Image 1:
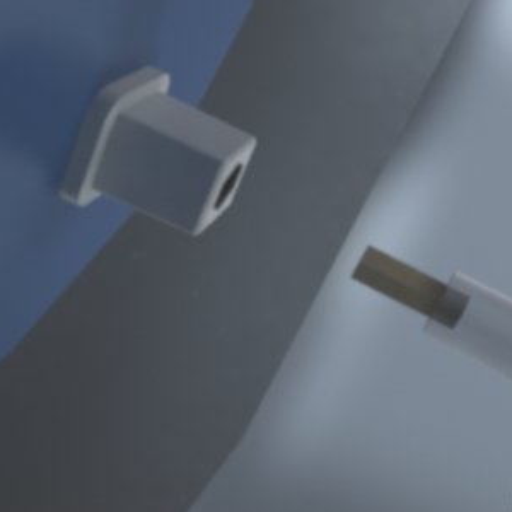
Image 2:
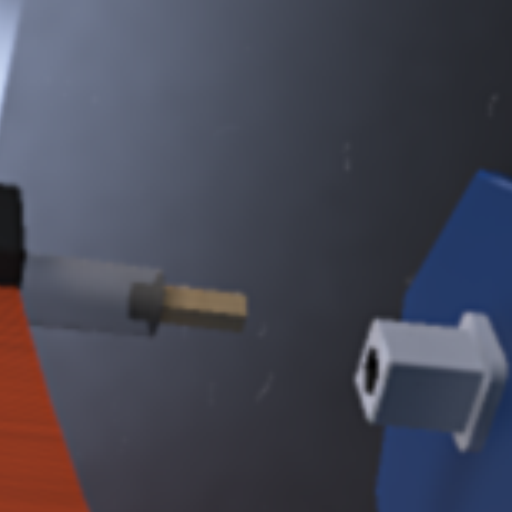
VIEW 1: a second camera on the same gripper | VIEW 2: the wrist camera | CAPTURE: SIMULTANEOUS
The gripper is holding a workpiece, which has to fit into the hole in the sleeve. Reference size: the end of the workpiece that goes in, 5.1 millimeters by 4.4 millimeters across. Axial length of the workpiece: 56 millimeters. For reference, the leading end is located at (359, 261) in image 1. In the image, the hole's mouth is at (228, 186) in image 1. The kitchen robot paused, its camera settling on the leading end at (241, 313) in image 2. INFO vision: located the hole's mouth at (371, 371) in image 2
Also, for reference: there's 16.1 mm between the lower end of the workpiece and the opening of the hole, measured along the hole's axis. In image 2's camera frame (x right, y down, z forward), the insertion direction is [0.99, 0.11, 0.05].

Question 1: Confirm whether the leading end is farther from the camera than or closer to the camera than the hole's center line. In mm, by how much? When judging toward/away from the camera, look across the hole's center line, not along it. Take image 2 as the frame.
farther, 1.0 mm
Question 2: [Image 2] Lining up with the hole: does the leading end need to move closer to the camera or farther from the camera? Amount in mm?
closer, 1.0 mm
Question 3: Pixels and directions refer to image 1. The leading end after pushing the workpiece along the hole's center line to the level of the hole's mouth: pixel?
(230, 200)
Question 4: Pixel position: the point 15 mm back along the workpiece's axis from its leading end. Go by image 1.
(471, 318)
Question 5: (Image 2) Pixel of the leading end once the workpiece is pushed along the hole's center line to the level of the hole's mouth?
(372, 327)
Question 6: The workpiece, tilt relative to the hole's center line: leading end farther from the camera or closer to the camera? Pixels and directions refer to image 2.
farther
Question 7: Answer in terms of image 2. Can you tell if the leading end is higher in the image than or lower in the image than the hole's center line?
higher
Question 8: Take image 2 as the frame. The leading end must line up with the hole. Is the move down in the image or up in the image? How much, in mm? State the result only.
down, 5.3 mm
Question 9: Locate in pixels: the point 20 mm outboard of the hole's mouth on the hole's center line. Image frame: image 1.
(395, 264)
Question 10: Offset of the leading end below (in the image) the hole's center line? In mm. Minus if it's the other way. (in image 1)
1.3
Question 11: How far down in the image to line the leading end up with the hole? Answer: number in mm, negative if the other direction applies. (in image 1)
-1.3
